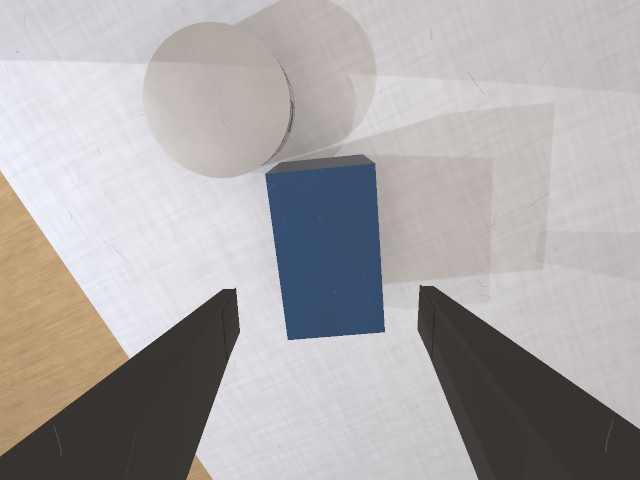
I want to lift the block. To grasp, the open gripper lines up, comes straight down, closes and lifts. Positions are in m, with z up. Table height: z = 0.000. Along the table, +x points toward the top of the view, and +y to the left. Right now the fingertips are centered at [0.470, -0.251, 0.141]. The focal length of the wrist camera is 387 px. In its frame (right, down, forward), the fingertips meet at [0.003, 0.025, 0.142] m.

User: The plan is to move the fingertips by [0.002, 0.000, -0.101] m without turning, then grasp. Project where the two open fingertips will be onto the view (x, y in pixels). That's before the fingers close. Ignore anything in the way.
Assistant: [273, 233] and [380, 231]

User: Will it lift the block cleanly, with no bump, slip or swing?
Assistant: Yes
